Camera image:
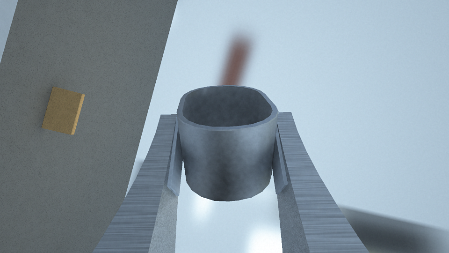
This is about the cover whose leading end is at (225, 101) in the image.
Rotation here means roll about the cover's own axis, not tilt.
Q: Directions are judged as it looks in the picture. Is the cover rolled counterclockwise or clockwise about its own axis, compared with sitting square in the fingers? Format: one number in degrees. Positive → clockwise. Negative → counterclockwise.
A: -5
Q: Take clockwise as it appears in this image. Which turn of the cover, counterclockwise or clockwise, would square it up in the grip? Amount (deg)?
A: 5 deg clockwise
